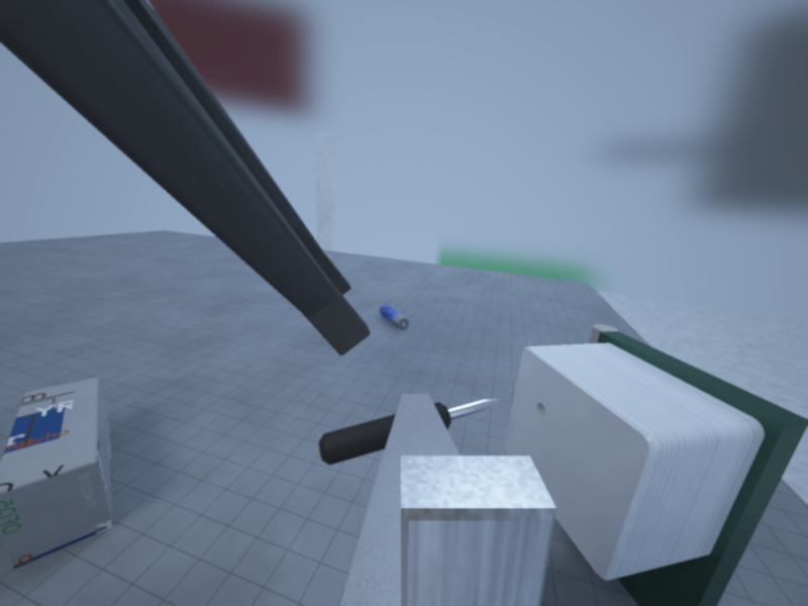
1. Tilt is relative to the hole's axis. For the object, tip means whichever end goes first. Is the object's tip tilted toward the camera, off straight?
Yes.

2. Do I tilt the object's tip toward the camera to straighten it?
No.

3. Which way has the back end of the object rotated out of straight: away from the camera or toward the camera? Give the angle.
Away from the camera, 6°

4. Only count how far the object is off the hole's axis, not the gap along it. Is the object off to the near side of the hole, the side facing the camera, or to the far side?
far

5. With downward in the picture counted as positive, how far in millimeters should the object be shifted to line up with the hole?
+4.5 mm

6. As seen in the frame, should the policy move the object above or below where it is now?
Below

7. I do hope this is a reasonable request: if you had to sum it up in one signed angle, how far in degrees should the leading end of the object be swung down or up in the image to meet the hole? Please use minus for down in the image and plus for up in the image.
-10°
